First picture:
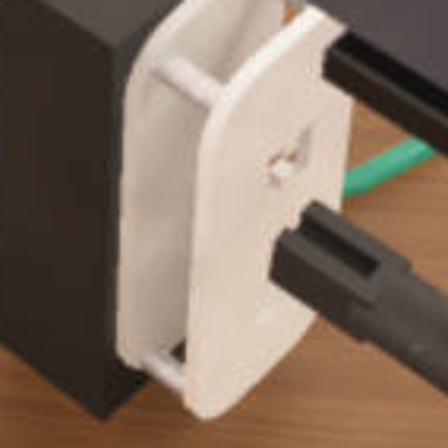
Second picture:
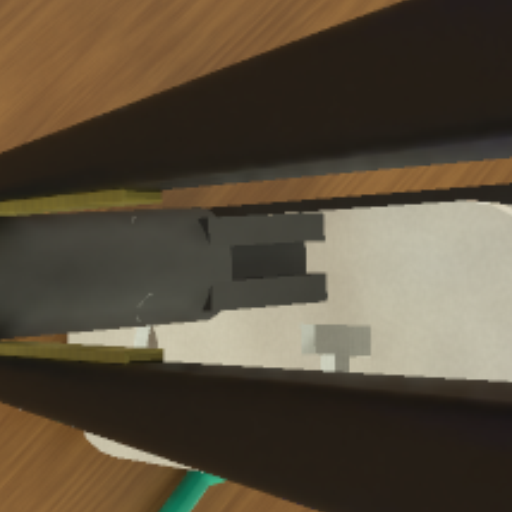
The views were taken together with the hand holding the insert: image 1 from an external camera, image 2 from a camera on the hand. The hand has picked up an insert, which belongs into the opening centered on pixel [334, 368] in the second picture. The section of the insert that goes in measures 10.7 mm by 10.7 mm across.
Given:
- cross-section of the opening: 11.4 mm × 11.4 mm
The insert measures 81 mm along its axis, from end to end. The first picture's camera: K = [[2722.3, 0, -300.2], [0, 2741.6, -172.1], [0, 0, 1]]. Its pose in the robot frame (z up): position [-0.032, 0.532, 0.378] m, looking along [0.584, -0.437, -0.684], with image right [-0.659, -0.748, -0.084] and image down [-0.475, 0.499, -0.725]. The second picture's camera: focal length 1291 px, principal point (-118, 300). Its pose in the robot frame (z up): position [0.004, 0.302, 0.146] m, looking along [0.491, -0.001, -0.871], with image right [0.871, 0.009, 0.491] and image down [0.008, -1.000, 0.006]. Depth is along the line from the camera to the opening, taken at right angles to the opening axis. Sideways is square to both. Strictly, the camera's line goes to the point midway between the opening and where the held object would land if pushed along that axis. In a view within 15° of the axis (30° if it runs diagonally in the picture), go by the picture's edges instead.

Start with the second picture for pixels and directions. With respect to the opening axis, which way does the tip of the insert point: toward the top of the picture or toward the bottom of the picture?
Up
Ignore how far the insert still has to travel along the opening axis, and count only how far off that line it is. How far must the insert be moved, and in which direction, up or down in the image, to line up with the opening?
14.2 mm down
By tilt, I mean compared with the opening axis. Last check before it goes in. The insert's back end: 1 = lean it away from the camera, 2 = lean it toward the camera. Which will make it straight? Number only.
2
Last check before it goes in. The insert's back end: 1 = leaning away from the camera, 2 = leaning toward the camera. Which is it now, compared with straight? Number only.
1
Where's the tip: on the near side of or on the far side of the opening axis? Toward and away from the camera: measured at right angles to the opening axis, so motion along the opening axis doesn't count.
Near side
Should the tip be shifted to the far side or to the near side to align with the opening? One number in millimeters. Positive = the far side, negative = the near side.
4.4
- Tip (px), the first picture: (290, 238)
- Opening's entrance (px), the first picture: (289, 163)
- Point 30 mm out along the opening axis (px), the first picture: (443, 265)
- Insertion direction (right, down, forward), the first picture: [-0.68, -0.46, 0.57]
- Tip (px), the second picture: (294, 257)
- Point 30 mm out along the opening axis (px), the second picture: (159, 380)
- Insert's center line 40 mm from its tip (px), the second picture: (21, 276)
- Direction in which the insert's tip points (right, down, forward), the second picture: [0.90, -0.07, 0.44]
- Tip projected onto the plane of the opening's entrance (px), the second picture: (357, 257)
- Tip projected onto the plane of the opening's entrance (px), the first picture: (233, 199)
